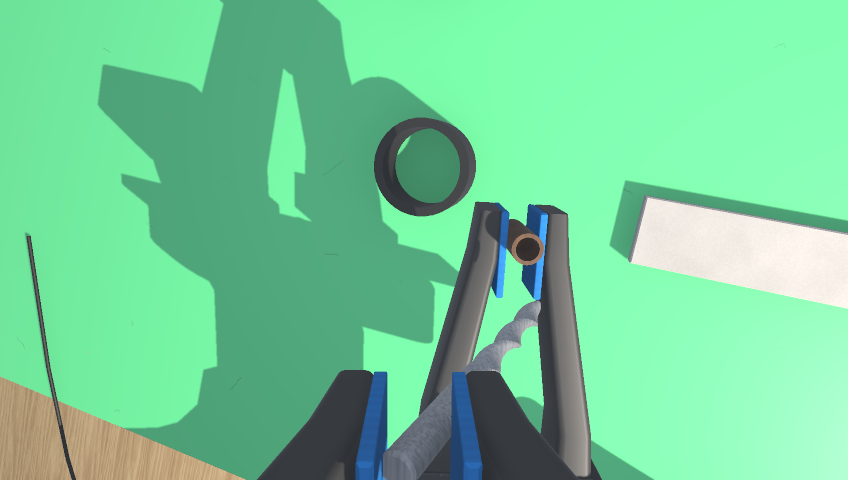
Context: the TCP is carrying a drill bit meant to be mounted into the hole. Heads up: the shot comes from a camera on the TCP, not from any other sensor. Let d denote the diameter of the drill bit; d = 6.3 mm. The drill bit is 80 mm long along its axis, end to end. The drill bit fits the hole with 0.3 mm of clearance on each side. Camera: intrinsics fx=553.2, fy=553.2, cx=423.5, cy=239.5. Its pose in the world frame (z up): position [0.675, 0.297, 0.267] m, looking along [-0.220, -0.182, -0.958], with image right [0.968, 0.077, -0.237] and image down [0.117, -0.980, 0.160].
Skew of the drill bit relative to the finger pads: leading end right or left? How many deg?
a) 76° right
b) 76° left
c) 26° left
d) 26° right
d
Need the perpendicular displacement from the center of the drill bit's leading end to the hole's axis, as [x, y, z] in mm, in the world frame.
[-1.9, 15.2, 0.5]
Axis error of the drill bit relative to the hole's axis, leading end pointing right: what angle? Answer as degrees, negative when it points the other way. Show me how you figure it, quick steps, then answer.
Leading end at (534, 310)
50 mm back along its center line: (469, 386)
If it were straight, that would be at (588, 392)
The difference has a component of 114.0 px left
At about 5.22 px/mm, that's 114.0 / 5.22 = 21.8 mm
Its back end leans asin(21.8 / 50) = 26° that way, so its leading end points right
Answer: 26
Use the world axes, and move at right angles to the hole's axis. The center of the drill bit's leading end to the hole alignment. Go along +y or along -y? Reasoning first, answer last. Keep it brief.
Move right ≈ -0.8 mm, along [0.97, 0.08, -0.24]
Move down in the image ≈ -15.3 mm, along [0.07, -1.00, -0.02]
y: -0.8 × 0.08 + -15.3 × -1.0 = 15.2 mm
Answer: +y
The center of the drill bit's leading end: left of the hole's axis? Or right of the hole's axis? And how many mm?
right, 0.8 mm
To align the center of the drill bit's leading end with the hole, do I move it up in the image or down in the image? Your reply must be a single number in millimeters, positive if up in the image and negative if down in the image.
15.3
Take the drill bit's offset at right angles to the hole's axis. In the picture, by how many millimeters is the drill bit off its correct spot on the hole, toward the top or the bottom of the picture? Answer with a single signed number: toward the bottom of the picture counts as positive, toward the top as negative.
+15.3 mm
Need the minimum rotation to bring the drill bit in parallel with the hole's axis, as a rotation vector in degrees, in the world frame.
[-3, 26, 1]
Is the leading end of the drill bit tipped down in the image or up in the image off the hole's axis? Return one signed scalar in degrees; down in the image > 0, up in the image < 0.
-1
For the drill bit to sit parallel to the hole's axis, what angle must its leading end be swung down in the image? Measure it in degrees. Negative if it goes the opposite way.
1
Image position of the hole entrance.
(527, 249)
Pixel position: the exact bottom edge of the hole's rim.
(527, 261)
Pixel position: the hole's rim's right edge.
(539, 249)
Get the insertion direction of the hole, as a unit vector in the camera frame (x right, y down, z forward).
[0.00, -0.18, 0.98]
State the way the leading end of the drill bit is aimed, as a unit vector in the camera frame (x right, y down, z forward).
[0.43, -0.19, 0.88]
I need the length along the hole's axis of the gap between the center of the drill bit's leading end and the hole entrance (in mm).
8.8 mm
